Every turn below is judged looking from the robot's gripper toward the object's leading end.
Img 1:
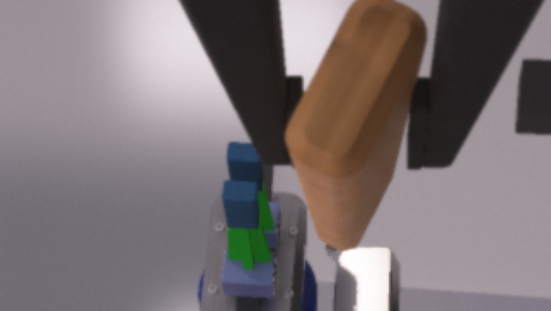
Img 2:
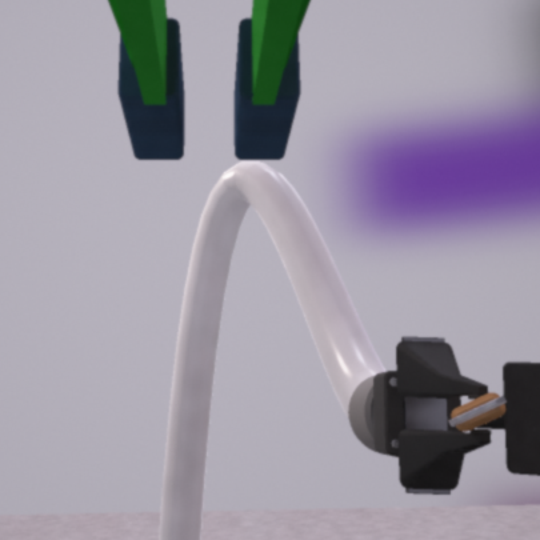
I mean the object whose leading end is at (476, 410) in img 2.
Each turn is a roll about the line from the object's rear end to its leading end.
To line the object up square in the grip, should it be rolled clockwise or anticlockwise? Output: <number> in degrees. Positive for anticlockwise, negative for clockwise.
+26
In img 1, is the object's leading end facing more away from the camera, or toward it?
Away
